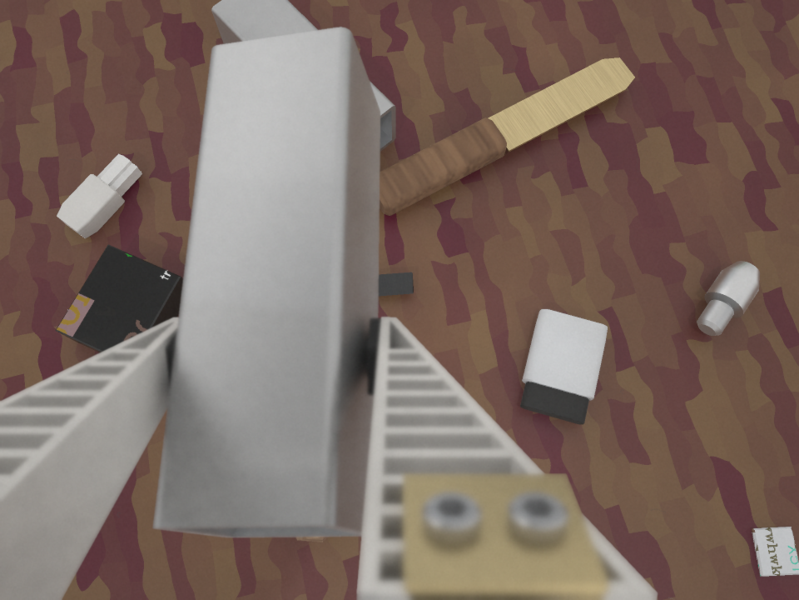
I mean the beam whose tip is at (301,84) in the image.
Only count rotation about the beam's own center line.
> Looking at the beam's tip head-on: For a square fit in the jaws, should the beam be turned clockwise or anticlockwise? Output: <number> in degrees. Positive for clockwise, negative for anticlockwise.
-11

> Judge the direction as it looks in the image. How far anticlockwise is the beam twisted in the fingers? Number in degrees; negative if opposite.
11

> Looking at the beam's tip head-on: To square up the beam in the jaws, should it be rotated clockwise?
No

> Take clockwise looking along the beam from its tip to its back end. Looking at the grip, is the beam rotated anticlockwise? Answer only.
No
